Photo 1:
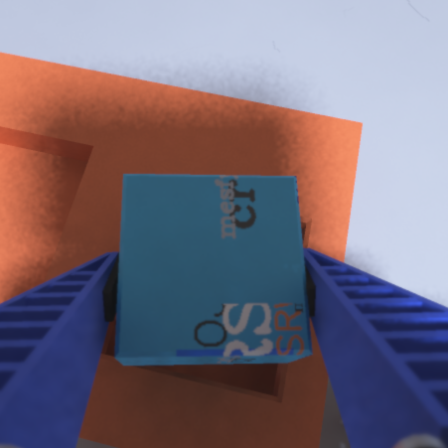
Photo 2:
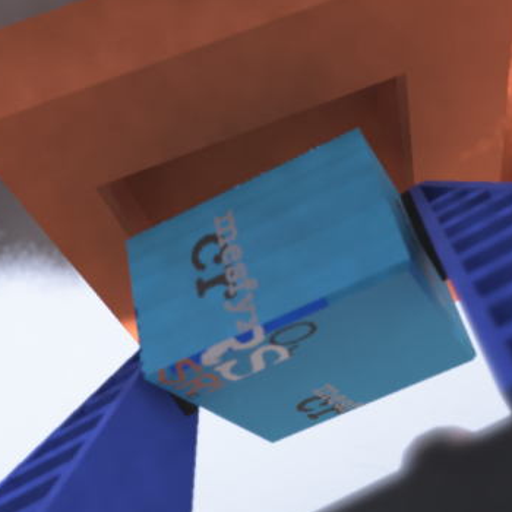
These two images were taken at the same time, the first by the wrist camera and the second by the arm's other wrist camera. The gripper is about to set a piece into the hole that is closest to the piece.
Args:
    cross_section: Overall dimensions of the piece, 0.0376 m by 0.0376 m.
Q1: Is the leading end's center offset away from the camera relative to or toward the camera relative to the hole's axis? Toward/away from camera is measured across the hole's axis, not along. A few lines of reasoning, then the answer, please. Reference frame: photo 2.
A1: Photo 2: leading end at (291, 238), hole at (283, 218)
Photo 1: leading end at (205, 283), hole at (206, 283)
Let g be the gap along the axis, d the offset away from photo 2's camera, and s the offset to the right in photo 2
s ≈ 0.0 mm
In photo 2 it looks 3.4 mm out along the axis: 0.82 g + 0.57 d = 3.4
In photo 1 it looks 0.0 mm out along the axis: 0.23 g + 0.94 d + 0.23 s = 0.0
Solving: g = 5.0 mm, d = -1.2 mm
Final answer: Toward

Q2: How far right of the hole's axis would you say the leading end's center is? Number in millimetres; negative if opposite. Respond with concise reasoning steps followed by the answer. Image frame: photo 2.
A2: Leading end at (291, 238), hole at (283, 218)
Gap along the axis ≈ 5.0 mm
Pushed straight in, it lands at (281, 214)
Its miss has a component of 0.1 px left
Scale that way ≈ 6.03 px/mm
Offset = 0.1 / 6.03 = 0.0 mm
Final answer: 0.0

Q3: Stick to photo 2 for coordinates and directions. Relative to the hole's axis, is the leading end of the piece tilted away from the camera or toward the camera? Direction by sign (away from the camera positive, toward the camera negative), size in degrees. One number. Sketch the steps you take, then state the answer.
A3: If it were straight, the piece would be seen about 57° from end-on
It's seen about 57° from end-on
Its back end leans 57 - 57 = 0°
Final answer: 0

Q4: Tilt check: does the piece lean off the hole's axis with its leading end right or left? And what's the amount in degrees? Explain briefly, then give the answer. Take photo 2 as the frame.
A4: Leading end at (291, 238)
20 mm back along its center line: (323, 349)
If it were straight, that would be at (333, 345)
The difference has a component of 11.2 px left
At about 6.9 px/mm, that's 11.2 / 6.9 = 1.6 mm
Its back end leans asin(1.6 / 20) = 5° that way, so its leading end points right
Final answer: Right, 5 degrees

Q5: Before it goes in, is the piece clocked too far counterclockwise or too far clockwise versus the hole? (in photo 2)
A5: counterclockwise

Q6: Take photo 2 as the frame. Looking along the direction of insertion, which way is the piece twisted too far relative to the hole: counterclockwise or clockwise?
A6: counterclockwise
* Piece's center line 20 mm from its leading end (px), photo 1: (211, 262)
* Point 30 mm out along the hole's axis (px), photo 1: (205, 247)
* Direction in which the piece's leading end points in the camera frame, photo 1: [-0.08, 0.37, 0.93]
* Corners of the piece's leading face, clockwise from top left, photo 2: (134, 235), (352, 129), (422, 239), (244, 319)
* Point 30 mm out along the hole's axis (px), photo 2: (347, 379)
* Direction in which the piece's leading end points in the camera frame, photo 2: [-0.25, -0.76, 0.60]
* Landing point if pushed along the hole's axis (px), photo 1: (205, 288)
